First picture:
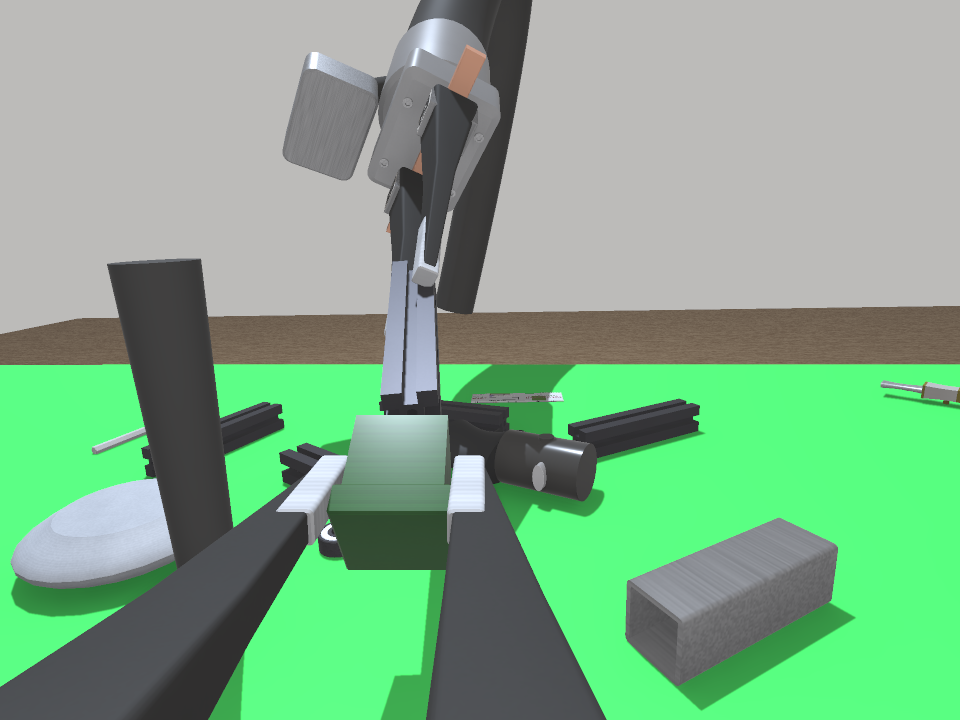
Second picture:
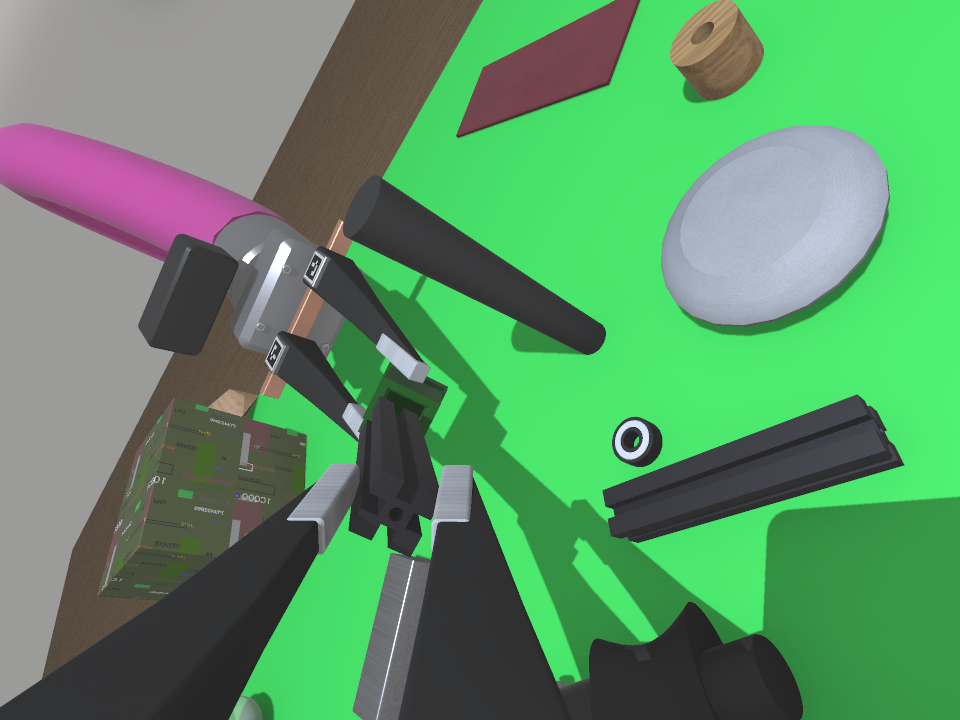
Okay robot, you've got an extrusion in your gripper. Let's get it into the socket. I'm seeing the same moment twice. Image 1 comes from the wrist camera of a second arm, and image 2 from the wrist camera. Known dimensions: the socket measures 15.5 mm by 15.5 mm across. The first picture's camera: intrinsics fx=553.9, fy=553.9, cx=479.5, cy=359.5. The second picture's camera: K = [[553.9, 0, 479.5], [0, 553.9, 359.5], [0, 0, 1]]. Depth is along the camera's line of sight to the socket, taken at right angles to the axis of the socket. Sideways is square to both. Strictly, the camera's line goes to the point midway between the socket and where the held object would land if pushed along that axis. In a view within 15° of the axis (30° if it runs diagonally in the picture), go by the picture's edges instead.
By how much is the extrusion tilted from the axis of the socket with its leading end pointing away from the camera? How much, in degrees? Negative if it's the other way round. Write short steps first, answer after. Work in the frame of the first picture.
Leading end at (412, 413)
50 mm back along its center line: (414, 316)
If it were straight, that would be at (425, 301)
The difference has a component of 15.3 px farther from the camera
At about 2.31 px/mm, that's 15.3 / 2.31 = 6.6 mm
Its tail end leans asin(6.6 / 50) = 8° that way, so its leading end points closer to the camera
Answer: -8
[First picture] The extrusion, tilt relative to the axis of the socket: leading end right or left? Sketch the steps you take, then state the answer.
Leading end at (412, 413)
50 mm back along its center line: (414, 316)
If it were straight, that would be at (425, 301)
The difference has a component of 9.4 px left
At about 2.96 px/mm, that's 9.4 / 2.96 = 3.2 mm
Its tail end leans asin(3.2 / 50) = 4° that way, so its leading end points right
Answer: Right
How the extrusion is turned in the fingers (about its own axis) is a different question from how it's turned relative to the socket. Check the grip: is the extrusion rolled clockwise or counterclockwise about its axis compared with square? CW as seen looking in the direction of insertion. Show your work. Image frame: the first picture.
Across its leading end, its midline runs from (384, 416) to (439, 410)
Square in the fingers, that would run from (385, 405) to (437, 421)
So it's rolled about 29° clockwise
Answer: Clockwise
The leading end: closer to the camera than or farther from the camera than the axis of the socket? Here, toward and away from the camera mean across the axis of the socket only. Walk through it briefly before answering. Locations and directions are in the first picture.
The first picture: leading end at (412, 413), socket at (406, 443)
The second picture: leading end at (388, 423), socket at (399, 418)
Let g be the gap along the axis, d the offset away from the first picture's camera, and s the offset to the right in the first picture
s ≈ 0.6 mm
In the first picture it looks 8.2 mm out along the axis: 0.79 g - 0.61 d = 8.2
In the second picture it looks -2.7 mm across the axis (right is positive): 1.0 d + 0.08 s = -2.7
Solving: g = 8.3 mm, d = -2.7 mm
Answer: Closer
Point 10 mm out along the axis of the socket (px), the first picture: (409, 414)
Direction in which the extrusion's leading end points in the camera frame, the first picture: [0.08, 0.59, -0.80]
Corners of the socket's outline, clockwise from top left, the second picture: (389, 390), (427, 408), (409, 445), (371, 427)
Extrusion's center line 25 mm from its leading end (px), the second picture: (390, 443)
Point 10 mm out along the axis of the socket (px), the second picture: (396, 425)
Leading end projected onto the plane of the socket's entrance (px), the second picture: (391, 417)
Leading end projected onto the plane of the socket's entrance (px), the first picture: (409, 437)
